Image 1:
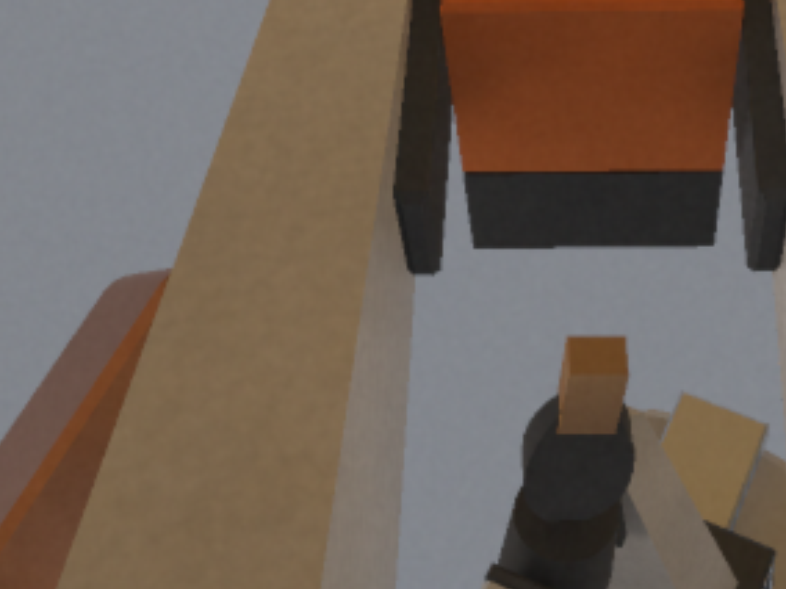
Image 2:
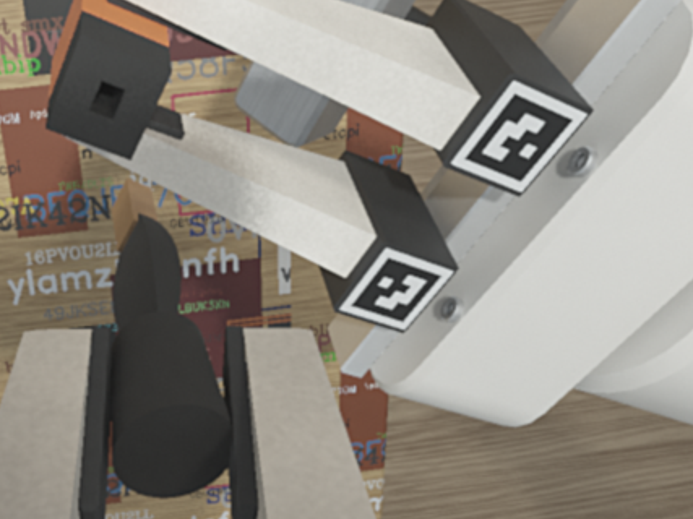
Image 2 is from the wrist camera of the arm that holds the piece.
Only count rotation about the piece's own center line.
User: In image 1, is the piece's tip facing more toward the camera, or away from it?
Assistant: toward
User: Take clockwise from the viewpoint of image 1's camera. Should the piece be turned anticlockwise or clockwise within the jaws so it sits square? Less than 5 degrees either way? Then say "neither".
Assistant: clockwise
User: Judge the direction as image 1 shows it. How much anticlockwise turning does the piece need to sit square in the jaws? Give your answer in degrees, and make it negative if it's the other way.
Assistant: -27
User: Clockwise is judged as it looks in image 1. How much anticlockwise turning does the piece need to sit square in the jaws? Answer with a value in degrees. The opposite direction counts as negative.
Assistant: -27
